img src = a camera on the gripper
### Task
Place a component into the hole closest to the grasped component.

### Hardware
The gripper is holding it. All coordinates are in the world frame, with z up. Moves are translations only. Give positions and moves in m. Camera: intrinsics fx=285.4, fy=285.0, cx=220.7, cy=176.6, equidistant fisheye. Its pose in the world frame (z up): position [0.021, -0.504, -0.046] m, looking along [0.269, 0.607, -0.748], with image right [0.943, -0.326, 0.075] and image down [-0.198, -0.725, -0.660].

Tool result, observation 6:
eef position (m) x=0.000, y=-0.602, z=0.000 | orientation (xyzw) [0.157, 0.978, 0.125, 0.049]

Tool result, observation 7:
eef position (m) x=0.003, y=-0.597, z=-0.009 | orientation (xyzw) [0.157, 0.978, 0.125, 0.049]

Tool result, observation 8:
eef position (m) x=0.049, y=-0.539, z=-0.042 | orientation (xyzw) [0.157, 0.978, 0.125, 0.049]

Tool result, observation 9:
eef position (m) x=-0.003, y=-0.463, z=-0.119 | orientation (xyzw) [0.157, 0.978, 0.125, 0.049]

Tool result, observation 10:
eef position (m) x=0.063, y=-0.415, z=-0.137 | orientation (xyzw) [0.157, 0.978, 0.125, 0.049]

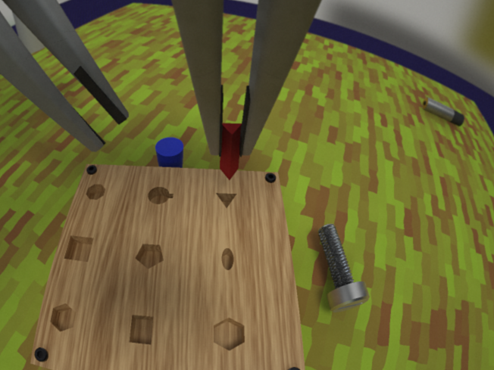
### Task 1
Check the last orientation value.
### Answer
[0.157, 0.978, 0.125, 0.049]

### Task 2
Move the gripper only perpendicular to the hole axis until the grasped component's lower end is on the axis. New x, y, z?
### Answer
x=0.062, y=-0.418, z=-0.137

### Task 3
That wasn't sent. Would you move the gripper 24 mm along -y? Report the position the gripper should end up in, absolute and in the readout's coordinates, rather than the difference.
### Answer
x=0.063, y=-0.439, z=-0.137
